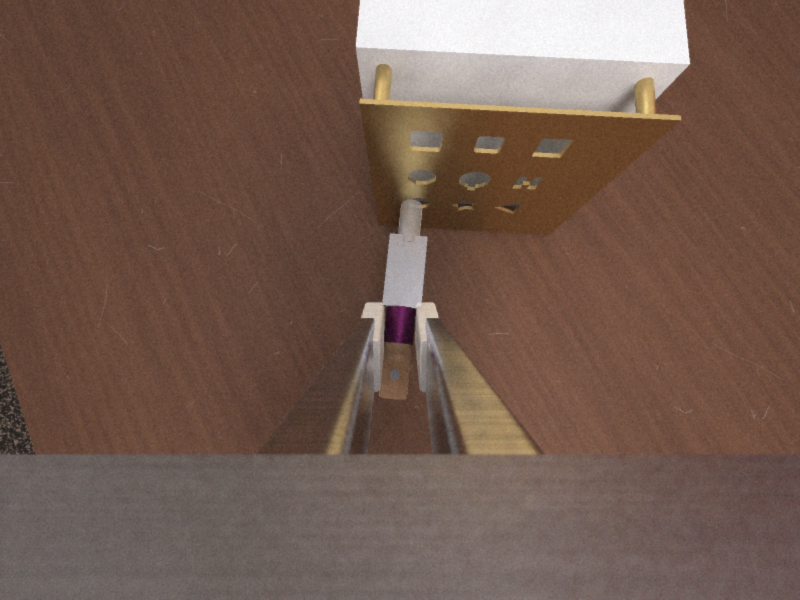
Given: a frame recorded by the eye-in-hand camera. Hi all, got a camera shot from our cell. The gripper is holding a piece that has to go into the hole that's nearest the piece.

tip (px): (411, 203)
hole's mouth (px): (419, 203)
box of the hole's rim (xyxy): [407, 198, 430, 208]
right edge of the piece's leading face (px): (421, 204)
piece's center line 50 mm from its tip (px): (400, 314)
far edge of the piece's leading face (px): (411, 207)
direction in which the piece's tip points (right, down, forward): [0.10, -0.98, 0.16]
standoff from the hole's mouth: 0.3 mm
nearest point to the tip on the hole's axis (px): (418, 203)
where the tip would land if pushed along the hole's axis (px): (412, 203)
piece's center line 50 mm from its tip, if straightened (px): (405, 315)

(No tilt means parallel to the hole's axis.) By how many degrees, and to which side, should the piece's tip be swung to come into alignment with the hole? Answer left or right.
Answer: 2.3 degrees, left

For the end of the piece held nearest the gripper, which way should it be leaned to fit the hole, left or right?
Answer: right

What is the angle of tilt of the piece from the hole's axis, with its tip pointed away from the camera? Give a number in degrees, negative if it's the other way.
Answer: -0.8

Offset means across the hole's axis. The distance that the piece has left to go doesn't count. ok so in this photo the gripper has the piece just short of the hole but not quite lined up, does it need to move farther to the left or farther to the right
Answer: farther to the right

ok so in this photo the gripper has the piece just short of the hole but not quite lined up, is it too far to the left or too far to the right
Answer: too far to the left
